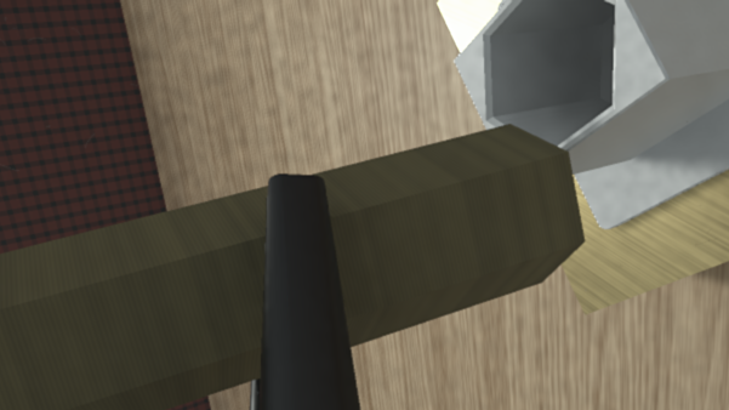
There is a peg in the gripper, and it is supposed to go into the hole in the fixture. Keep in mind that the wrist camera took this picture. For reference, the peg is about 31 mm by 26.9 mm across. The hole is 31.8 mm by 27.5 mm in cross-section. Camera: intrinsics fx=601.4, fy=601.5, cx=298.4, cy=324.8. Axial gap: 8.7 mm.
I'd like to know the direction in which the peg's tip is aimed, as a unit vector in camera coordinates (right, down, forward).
[0.92, -0.30, 0.24]

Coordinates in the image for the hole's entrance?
(542, 68)

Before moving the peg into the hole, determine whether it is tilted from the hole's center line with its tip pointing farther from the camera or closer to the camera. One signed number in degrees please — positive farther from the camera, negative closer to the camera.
-11

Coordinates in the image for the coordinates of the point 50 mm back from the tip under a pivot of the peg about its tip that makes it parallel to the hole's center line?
(302, 266)

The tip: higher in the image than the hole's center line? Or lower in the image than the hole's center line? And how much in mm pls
Lower, 24.2 mm

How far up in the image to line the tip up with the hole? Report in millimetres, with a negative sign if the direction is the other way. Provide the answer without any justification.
24.2

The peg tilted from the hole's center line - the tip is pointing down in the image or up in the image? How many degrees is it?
Up, 3°

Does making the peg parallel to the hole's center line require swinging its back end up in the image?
Yes

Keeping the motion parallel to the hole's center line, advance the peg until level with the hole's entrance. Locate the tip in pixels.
(557, 196)

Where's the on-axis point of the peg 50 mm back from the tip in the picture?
(284, 277)

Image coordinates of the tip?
(526, 205)

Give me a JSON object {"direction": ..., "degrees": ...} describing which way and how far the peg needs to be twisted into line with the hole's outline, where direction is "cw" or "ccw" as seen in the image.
{"direction": "cw", "degrees": 11}

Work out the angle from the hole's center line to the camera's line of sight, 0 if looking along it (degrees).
40°

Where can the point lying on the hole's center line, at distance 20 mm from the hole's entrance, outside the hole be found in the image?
(464, 79)
